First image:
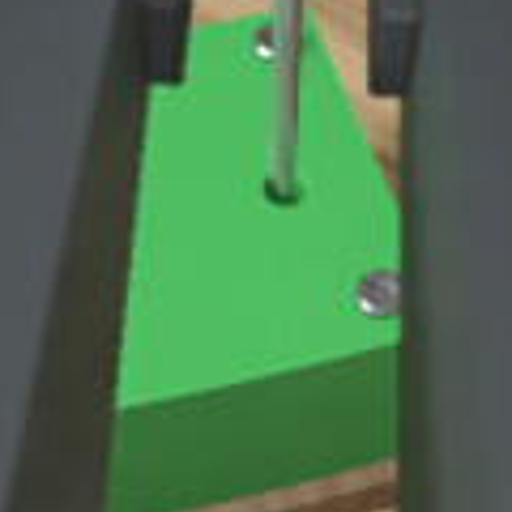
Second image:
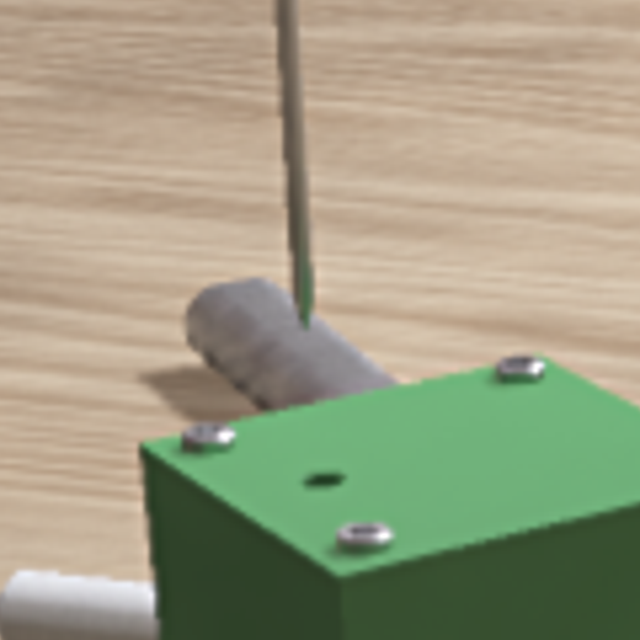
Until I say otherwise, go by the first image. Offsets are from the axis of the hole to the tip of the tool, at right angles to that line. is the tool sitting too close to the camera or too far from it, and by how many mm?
too close to the camera, 9.2 mm
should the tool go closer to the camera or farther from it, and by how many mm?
farther from the camera, 9.2 mm
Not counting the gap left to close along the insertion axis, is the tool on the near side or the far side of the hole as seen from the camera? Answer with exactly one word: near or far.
near
